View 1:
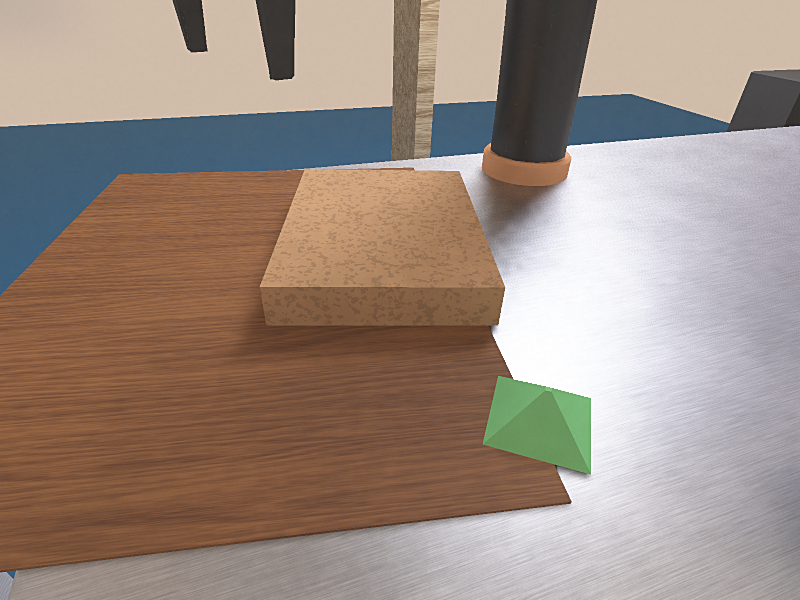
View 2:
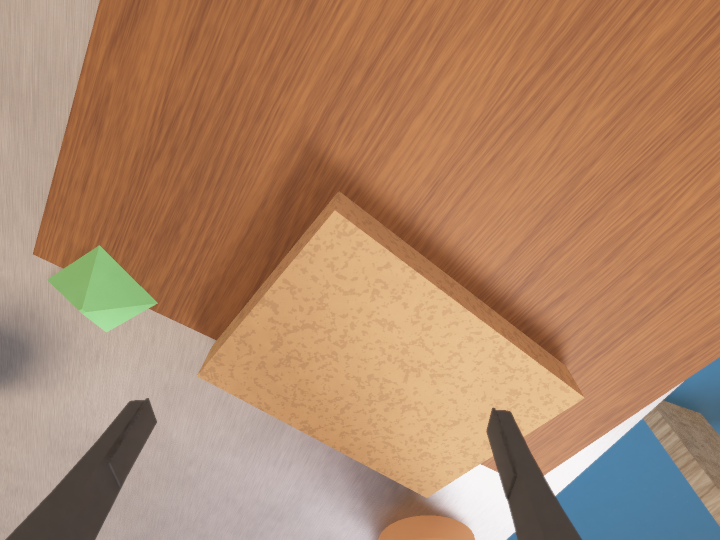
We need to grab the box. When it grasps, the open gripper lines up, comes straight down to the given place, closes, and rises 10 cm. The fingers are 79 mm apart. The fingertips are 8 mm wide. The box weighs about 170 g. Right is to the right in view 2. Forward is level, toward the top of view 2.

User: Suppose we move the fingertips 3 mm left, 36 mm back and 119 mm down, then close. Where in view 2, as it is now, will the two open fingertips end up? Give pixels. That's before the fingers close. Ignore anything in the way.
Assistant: [268, 278] and [416, 281]

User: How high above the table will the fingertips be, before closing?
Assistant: 16 mm

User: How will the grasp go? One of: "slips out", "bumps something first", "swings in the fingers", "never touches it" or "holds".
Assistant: bumps something first

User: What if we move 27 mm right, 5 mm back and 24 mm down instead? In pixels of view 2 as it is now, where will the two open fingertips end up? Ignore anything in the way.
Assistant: [288, 358] and [561, 365]

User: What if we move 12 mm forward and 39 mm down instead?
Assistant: [202, 280] and [462, 286]
